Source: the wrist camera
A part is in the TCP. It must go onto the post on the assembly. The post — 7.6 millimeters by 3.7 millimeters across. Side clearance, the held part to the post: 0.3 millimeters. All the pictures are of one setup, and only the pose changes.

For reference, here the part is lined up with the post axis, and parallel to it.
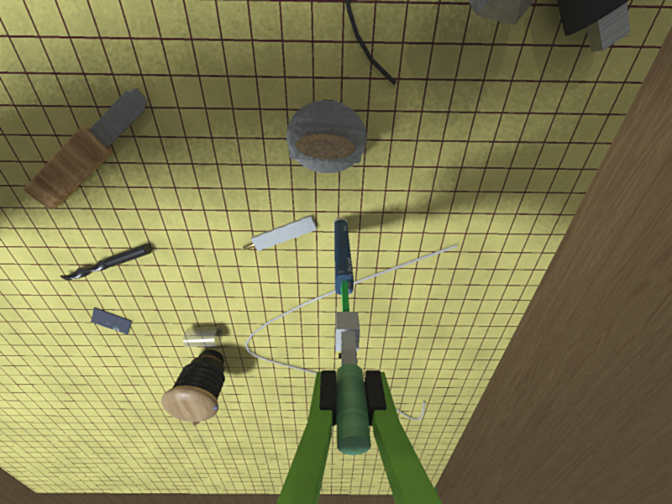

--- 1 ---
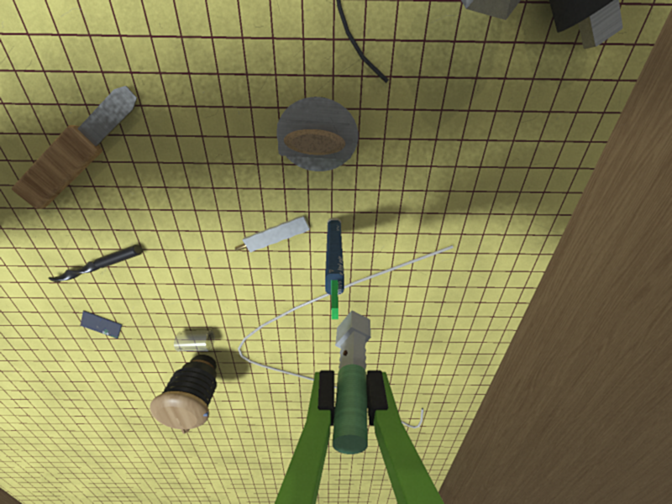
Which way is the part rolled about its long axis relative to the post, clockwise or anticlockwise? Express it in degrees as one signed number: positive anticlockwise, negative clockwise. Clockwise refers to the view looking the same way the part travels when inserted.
-30
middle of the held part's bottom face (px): (353, 323)
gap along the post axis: 2.0 mm

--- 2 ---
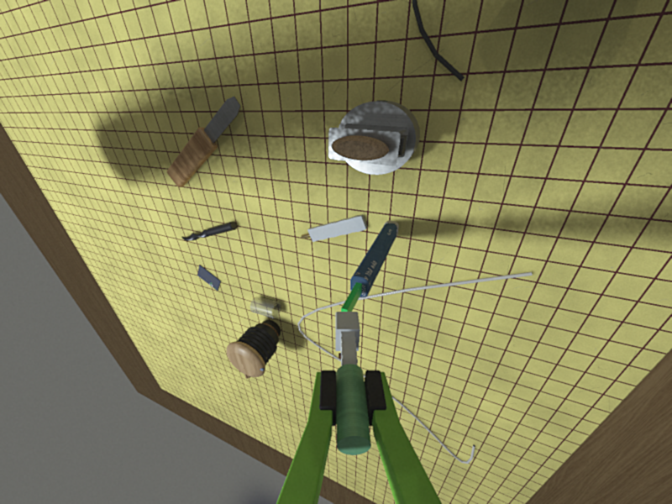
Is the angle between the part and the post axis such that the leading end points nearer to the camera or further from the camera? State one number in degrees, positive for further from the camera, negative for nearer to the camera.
9
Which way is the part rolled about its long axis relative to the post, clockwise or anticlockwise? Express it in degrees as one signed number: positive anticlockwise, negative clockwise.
-2
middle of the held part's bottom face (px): (346, 322)
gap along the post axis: 6.2 mm

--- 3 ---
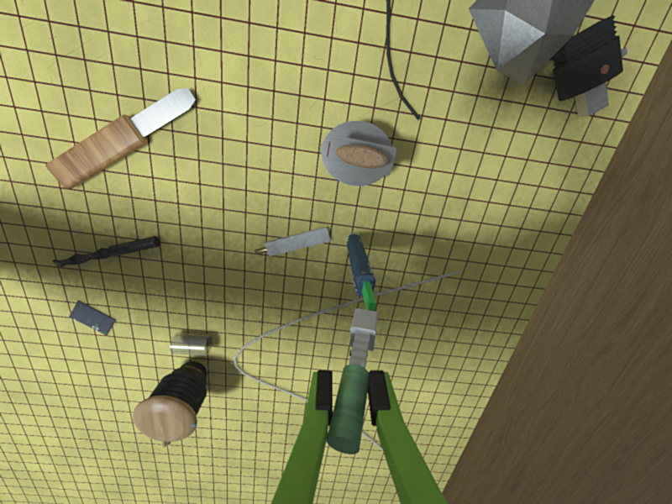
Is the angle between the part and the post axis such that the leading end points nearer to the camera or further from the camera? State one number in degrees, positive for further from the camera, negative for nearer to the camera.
-9
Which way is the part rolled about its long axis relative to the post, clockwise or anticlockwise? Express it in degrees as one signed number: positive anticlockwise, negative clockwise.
7
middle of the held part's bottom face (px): (366, 320)
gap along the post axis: 10.8 mm

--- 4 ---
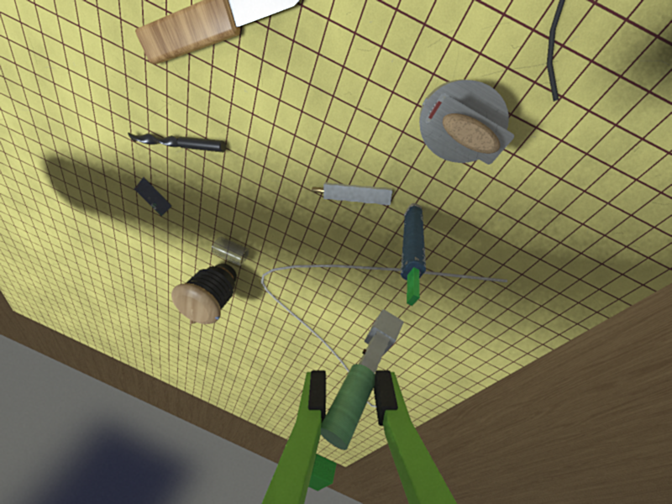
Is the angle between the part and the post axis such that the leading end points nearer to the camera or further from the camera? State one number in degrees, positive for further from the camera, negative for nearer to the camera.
-2
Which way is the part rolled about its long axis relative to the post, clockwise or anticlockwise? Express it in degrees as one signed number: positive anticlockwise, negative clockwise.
6
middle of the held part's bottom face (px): (387, 322)
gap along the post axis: 18.0 mm

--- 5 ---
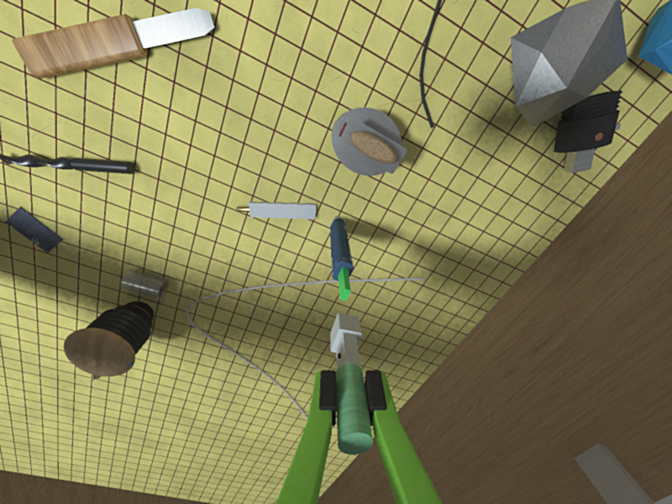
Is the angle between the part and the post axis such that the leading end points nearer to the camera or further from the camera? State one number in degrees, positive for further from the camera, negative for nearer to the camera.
0
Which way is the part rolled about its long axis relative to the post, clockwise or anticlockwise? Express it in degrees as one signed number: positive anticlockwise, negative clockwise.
9
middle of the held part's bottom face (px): (344, 325)
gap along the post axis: 19.1 mm

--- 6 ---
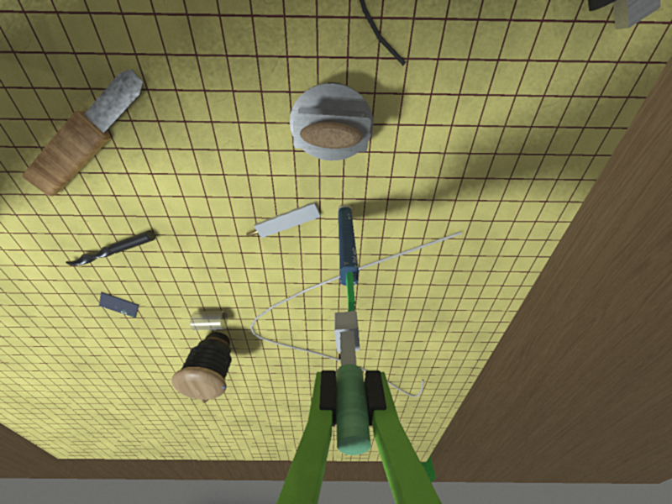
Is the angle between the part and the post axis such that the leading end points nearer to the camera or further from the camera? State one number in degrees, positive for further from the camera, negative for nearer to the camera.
5
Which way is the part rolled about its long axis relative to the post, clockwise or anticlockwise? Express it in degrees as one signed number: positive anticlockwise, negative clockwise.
5
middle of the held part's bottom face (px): (346, 322)
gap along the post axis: 9.6 mm

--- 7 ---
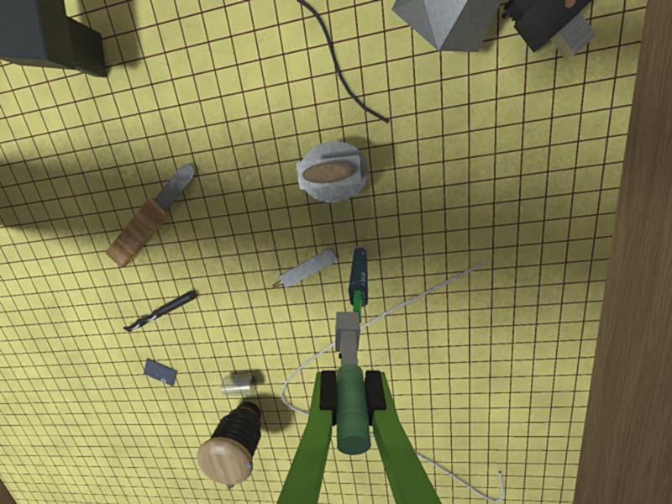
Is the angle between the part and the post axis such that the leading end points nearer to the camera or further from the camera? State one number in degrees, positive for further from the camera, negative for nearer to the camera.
-14
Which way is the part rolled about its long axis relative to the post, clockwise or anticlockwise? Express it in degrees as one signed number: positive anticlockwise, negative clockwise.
-12
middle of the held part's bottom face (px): (346, 322)
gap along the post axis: 4.4 mm
